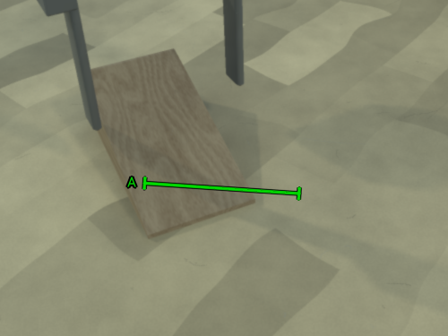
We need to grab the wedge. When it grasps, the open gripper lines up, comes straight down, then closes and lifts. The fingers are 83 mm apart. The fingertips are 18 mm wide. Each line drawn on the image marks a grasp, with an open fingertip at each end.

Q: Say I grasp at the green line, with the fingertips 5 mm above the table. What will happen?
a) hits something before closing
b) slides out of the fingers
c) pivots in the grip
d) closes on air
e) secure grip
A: a
